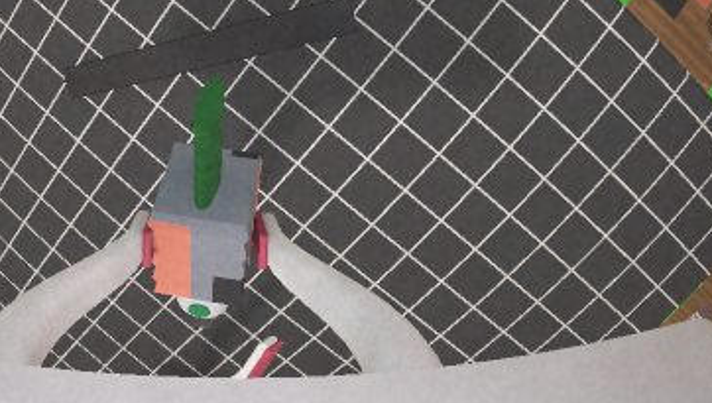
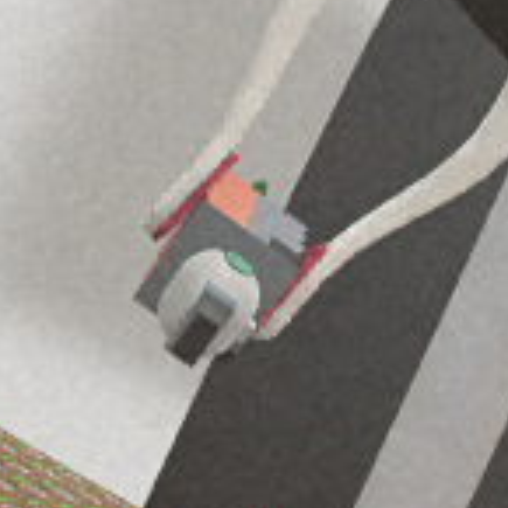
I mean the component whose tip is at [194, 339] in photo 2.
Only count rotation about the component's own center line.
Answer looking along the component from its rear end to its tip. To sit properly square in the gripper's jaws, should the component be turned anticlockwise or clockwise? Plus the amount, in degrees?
10 degrees anticlockwise
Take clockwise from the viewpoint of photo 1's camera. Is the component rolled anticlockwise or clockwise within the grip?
Clockwise
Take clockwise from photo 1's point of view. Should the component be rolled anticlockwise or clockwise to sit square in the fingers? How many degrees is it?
10 degrees anticlockwise
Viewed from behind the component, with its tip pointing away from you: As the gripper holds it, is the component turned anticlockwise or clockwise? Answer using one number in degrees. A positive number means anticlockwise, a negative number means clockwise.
-10
